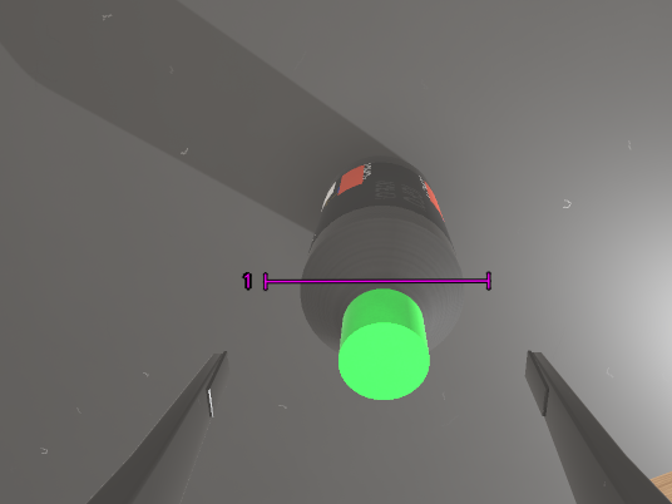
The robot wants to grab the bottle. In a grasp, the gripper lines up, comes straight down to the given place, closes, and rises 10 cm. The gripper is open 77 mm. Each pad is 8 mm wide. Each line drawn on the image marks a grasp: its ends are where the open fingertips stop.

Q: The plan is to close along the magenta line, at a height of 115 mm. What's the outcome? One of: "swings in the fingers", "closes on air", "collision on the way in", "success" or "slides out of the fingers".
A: slides out of the fingers
